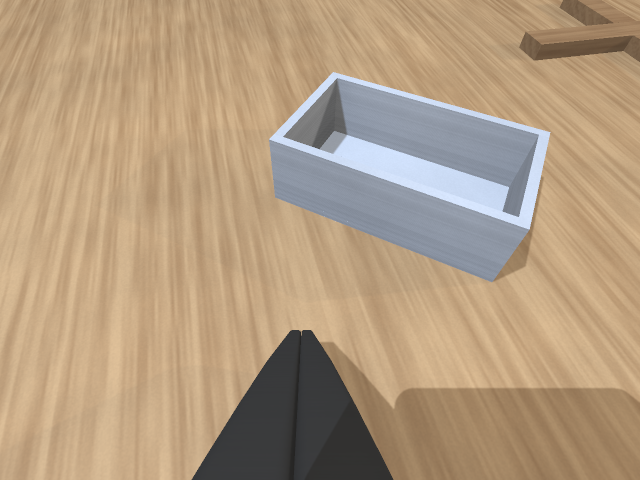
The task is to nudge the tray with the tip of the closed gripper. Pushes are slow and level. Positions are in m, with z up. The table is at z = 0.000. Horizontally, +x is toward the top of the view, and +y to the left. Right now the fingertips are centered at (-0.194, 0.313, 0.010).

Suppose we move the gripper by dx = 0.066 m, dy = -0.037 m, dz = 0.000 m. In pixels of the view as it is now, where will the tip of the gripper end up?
(392, 201)

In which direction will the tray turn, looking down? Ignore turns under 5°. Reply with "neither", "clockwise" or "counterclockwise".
neither

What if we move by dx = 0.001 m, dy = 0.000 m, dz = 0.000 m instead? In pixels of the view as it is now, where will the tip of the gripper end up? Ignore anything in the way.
(301, 345)

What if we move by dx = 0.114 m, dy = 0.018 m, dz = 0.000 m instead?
(271, 129)

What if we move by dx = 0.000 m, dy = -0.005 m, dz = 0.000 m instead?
(315, 349)
